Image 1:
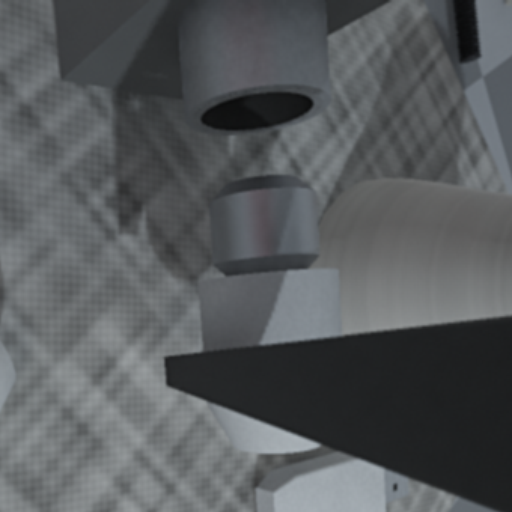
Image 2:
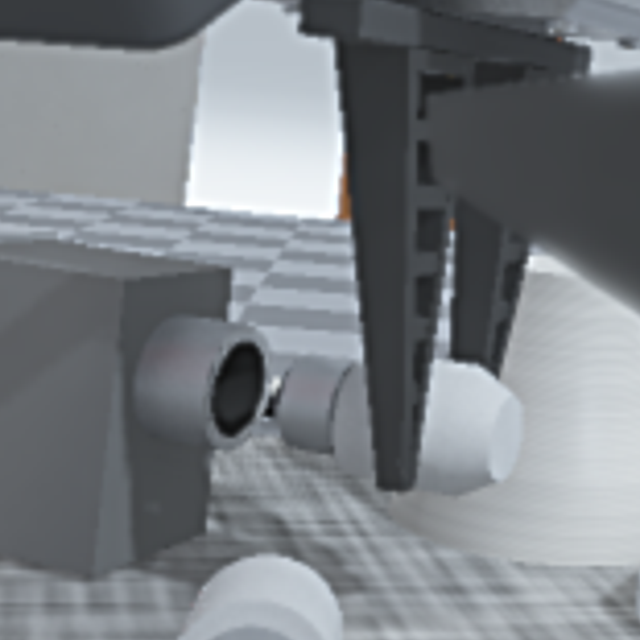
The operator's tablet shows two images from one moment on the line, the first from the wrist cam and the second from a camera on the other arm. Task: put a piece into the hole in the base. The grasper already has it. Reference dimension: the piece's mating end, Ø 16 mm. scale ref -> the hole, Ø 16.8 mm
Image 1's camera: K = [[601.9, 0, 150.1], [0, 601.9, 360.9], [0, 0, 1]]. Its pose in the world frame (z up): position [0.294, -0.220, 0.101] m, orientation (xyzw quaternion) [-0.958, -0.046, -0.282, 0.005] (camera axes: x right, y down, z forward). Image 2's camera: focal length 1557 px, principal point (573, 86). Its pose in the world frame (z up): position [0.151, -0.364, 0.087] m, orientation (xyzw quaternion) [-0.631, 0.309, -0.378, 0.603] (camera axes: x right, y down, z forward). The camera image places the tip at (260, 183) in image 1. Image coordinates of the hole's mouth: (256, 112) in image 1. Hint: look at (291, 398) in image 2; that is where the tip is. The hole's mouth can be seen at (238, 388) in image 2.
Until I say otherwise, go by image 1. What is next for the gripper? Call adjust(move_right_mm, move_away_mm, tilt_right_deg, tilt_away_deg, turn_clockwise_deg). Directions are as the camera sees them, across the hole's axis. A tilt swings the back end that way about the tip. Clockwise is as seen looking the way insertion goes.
adjust(0.0, -0.1, 0, 0, 0)
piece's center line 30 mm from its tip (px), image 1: (273, 380)
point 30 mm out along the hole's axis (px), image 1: (269, 312)
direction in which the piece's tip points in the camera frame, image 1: [-0.08, -0.99, -0.07]
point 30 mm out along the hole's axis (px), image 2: (394, 417)
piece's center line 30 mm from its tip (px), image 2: (451, 428)
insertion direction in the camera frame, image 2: [-0.93, -0.09, 0.35]
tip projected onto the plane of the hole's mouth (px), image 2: (239, 388)
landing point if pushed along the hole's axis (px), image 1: (256, 112)
